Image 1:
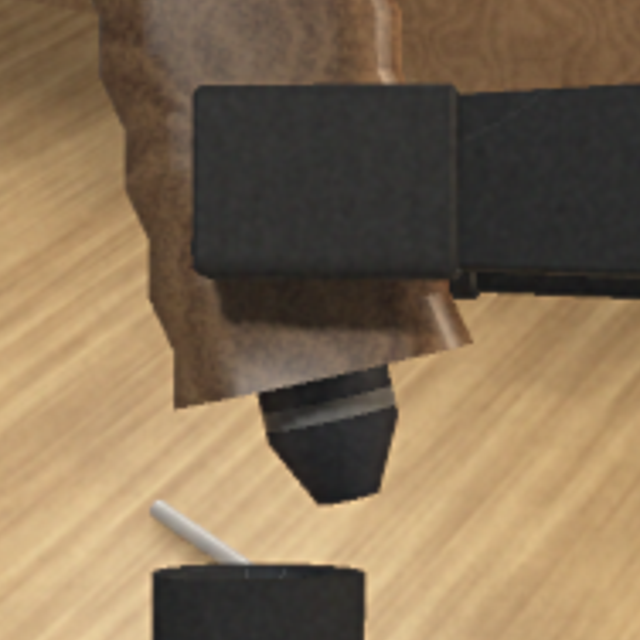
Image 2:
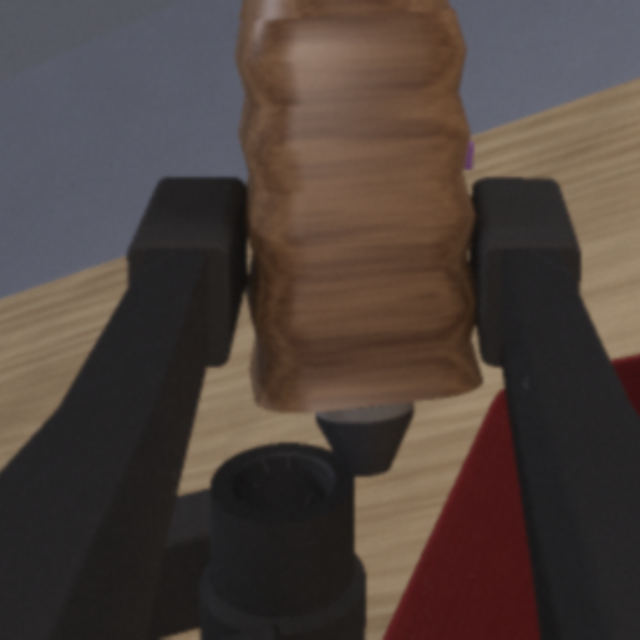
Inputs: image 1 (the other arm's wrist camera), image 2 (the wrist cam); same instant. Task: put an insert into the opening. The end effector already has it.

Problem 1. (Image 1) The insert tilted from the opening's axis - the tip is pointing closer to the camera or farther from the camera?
farther
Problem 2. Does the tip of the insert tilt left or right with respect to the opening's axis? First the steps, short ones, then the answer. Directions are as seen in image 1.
Tip at (348, 498)
30 mm back along its center line: (276, 170)
If it were straight, that would be at (349, 163)
The difference has a component of 74.0 px left
At about 11.22 px/mm, that's 74.0 / 11.22 = 6.6 mm
Its back end leans asin(6.6 / 30) = 13° that way, so its tip points right
Answer: right
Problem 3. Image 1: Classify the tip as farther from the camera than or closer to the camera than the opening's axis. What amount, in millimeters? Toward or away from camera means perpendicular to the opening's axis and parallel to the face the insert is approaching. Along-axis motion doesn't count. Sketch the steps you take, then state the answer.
Image 1: tip at (348, 498), opening at (258, 572)
Image 2: tip at (367, 468), opening at (283, 481)
Let g be the gap along the axis, d the offset away from image 1's camera, and s the offset to the right in image 1
s ≈ 7.8 mm
In image 1 it looks 6.5 mm out along the axis: 1.0 g + 0.09 d = 6.5
In image 2 it looks 10.1 mm across the axis (right is positive): 1.0 d + 0.05 s = 10.1
Solving: g = 5.6 mm, d = 9.7 mm
Answer: farther, 9.7 mm
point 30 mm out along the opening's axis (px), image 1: (259, 217)
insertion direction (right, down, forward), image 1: [0.00, 1.00, 0.00]
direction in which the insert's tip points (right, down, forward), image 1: [0.22, 0.98, 0.04]
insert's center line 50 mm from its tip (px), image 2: (347, 53)
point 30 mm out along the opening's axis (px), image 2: (282, 256)
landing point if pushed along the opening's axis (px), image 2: (367, 511)
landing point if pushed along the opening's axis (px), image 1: (348, 562)
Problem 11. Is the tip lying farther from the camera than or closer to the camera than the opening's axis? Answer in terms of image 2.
closer
